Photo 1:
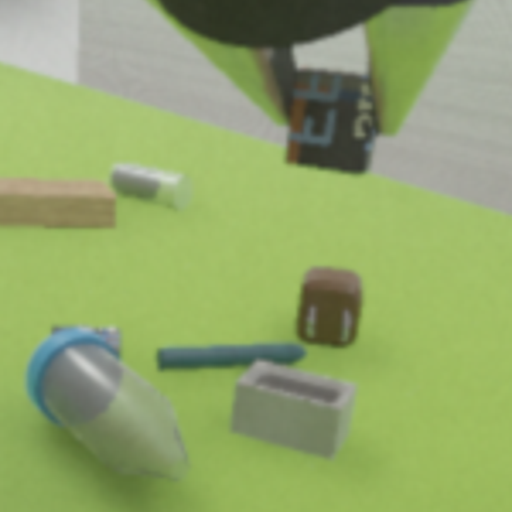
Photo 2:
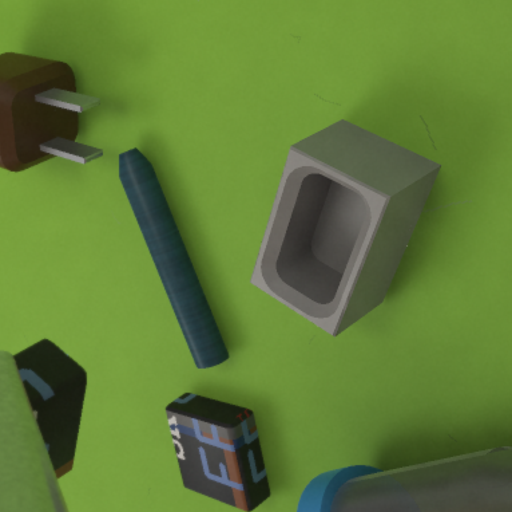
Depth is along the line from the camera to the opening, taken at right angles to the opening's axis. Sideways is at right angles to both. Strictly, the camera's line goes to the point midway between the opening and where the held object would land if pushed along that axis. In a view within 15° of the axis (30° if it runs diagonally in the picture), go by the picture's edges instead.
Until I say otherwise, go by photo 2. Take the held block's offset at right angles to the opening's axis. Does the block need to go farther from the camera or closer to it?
Closer to the camera, by 0.8 mm.
